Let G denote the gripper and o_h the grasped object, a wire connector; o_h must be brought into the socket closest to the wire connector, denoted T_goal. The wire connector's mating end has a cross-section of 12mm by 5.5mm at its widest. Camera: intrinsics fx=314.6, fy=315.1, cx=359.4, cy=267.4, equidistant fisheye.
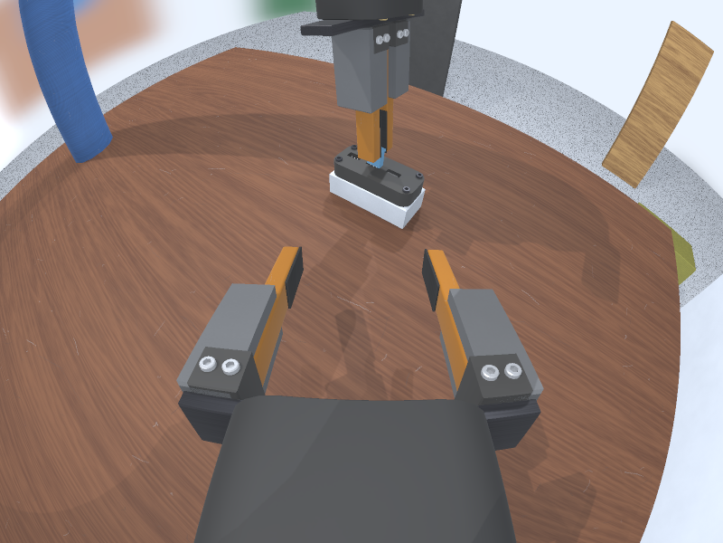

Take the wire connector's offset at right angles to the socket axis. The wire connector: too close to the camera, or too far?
Too close
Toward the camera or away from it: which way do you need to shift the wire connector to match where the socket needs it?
Away
